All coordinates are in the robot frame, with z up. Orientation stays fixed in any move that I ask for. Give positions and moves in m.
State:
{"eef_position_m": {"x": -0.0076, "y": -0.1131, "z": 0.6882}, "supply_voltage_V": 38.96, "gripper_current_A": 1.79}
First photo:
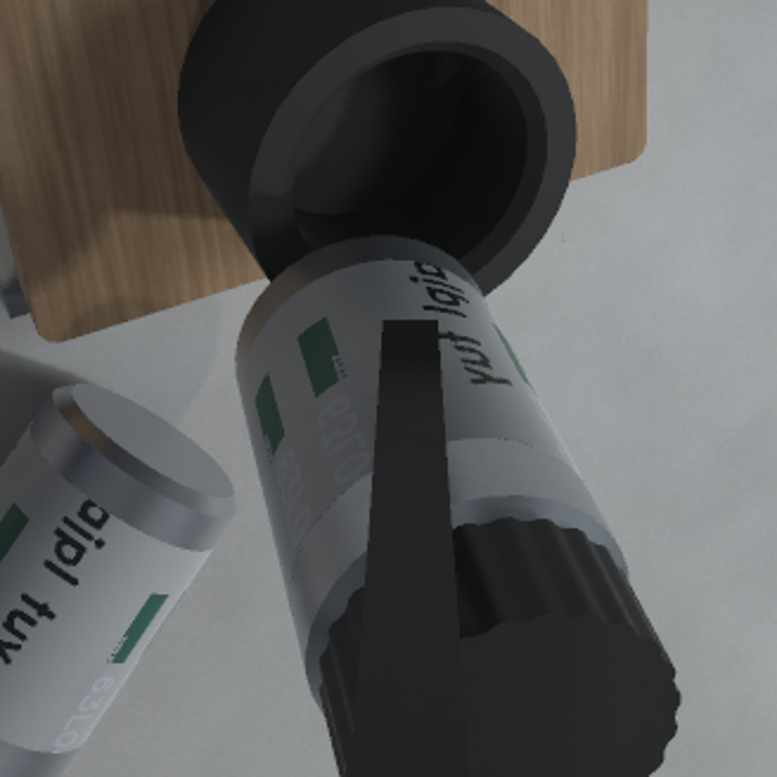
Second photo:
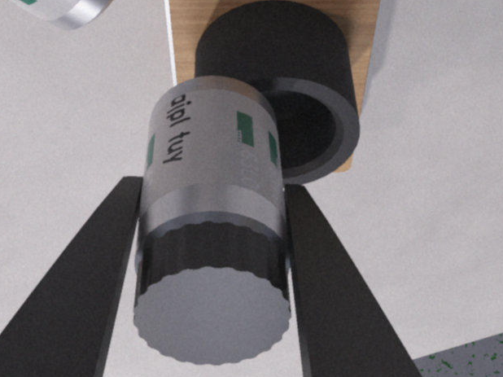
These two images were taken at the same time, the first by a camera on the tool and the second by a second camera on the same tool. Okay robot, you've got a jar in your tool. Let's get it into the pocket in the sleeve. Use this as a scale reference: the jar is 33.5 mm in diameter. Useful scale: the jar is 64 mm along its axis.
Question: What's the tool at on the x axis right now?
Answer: -0.0076 m
